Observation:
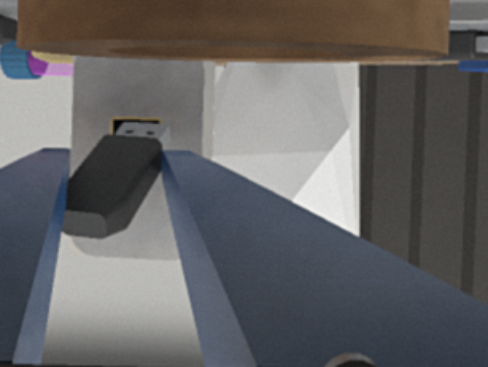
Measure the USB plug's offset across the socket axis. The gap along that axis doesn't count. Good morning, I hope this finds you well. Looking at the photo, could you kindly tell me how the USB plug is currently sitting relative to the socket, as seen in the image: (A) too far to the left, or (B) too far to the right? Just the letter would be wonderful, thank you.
B
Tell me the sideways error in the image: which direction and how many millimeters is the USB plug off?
Right, 4 mm
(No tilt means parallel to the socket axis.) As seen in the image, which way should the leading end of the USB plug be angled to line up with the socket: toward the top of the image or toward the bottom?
bottom
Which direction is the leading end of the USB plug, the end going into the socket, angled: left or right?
right
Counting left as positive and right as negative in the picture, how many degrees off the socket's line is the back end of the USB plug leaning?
12°
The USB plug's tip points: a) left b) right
b
